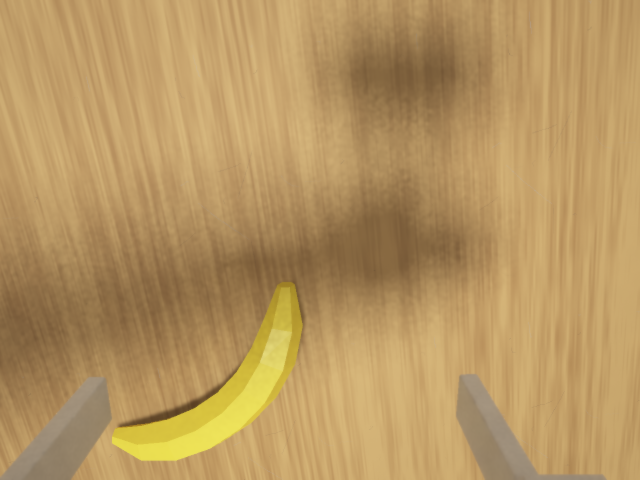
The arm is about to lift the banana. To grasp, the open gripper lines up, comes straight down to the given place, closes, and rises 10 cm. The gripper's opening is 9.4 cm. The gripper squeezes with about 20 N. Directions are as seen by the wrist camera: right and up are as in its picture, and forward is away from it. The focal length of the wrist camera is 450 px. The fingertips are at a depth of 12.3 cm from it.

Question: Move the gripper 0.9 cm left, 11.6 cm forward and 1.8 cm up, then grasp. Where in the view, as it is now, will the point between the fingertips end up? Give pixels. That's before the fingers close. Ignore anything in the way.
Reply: (283, 286)

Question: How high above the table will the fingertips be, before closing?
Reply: 0.3 cm

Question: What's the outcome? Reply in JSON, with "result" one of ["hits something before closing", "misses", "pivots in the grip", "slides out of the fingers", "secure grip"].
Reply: {"result": "secure grip"}
